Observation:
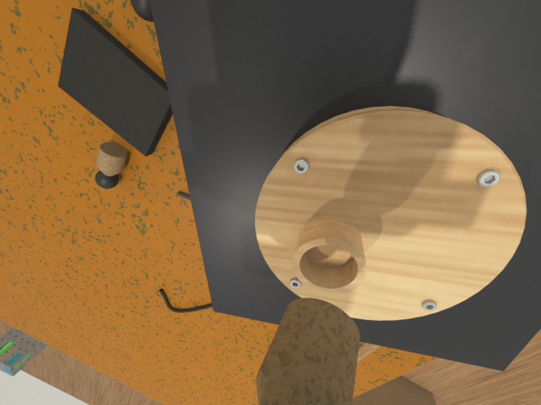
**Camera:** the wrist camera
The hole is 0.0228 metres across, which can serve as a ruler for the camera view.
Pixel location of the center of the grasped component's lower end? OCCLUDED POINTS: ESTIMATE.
[320, 324]
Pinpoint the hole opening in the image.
[327, 267]
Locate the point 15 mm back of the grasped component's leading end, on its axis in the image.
[306, 376]
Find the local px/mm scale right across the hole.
2.6
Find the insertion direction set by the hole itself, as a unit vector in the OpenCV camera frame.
[0.22, -0.47, 0.86]
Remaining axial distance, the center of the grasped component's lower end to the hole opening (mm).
26.6 mm
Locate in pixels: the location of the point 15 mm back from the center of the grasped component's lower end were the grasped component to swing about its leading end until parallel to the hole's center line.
[317, 381]
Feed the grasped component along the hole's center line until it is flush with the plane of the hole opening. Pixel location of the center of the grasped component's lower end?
[324, 263]
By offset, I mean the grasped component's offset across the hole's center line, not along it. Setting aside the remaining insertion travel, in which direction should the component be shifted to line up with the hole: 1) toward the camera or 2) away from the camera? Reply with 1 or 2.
2
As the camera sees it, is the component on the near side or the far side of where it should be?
the near side
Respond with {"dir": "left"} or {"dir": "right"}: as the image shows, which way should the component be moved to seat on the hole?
{"dir": "right"}
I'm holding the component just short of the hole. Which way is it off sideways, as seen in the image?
Left.
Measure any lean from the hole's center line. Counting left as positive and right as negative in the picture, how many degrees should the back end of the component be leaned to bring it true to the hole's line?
-11°
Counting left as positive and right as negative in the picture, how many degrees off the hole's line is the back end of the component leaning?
11°
